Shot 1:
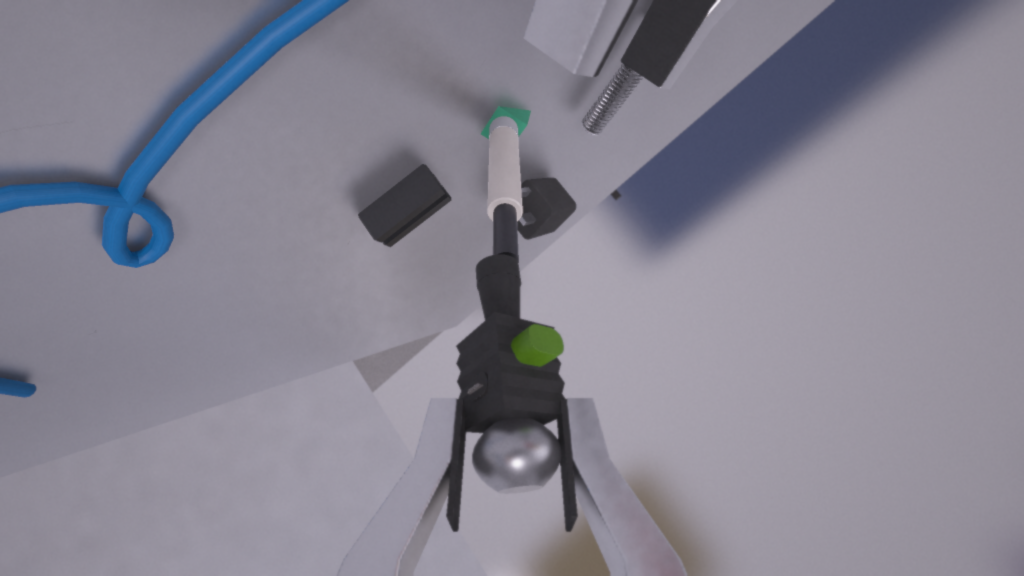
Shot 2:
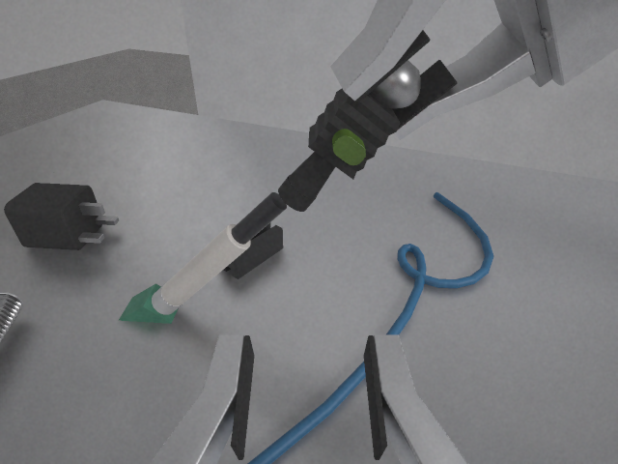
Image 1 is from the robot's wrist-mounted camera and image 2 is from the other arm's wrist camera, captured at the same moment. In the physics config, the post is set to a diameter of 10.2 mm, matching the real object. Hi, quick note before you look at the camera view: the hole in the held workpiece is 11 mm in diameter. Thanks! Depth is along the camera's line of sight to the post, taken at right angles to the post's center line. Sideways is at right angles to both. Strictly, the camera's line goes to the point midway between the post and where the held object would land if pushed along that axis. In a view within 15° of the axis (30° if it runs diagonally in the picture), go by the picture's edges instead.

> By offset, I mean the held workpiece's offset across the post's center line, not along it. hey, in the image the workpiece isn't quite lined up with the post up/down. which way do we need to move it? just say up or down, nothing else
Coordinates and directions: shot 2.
up

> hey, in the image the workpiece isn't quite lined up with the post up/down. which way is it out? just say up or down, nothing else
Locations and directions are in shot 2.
down

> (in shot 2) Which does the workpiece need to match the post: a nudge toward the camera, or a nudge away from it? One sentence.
It needs a nudge toward the camera.

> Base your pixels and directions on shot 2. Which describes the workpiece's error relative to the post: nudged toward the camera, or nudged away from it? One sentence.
It's nudged away from the camera.

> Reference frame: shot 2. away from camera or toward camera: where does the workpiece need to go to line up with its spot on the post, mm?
toward camera, 1.2 mm

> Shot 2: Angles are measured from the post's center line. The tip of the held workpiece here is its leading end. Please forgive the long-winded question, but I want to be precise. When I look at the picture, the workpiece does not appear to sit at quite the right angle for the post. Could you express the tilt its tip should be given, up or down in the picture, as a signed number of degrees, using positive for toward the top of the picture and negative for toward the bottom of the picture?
+9°

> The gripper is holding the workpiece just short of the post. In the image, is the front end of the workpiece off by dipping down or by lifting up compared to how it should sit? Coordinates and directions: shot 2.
down

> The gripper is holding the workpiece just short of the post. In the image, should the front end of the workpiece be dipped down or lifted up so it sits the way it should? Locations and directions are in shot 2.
up
